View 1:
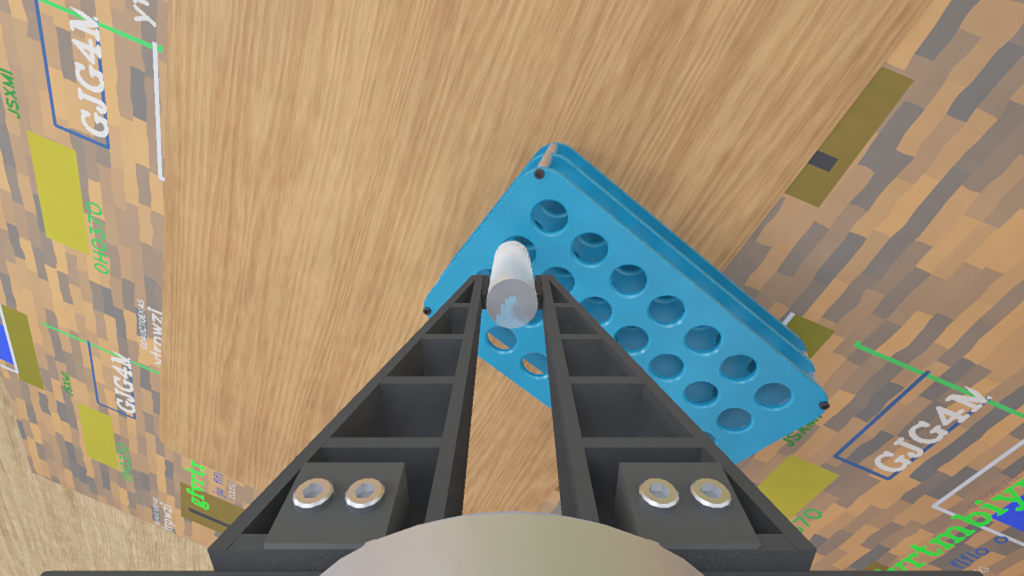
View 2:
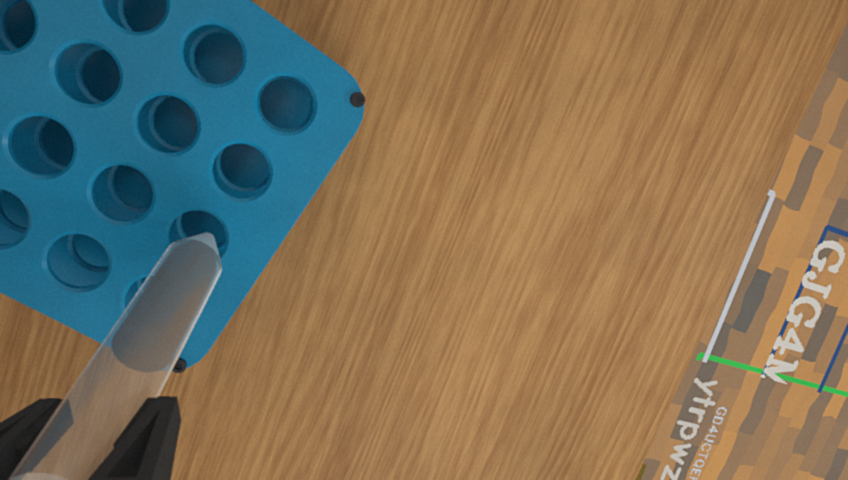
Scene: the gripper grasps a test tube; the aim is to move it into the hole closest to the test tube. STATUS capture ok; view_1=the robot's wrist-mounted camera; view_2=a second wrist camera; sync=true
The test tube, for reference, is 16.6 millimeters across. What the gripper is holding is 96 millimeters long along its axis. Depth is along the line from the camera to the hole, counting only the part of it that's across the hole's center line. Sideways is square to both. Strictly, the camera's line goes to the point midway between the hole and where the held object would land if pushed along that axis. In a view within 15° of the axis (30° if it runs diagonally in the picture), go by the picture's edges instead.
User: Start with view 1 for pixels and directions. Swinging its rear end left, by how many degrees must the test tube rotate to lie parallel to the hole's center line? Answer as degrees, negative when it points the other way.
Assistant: +4

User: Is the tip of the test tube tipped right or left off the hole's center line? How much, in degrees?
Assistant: left, 4 deg

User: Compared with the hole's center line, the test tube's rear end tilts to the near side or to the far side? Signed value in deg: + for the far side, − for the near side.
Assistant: -20

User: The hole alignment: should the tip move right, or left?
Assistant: right

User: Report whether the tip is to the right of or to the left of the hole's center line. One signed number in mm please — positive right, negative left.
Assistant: -3.2

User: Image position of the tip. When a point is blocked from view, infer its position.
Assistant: (511, 253)

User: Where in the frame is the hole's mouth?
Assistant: (518, 253)

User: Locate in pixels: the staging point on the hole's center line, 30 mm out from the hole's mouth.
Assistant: (505, 282)

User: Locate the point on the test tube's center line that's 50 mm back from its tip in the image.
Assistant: (511, 273)

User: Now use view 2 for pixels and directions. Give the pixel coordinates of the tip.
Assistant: (207, 238)

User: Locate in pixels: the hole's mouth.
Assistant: (196, 238)

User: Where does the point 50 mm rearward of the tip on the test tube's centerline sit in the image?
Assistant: (147, 339)

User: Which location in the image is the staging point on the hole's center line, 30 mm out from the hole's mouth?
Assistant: (182, 261)

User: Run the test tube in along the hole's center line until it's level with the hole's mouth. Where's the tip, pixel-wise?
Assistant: (208, 237)

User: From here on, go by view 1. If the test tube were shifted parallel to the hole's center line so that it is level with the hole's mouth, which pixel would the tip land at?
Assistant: (512, 252)
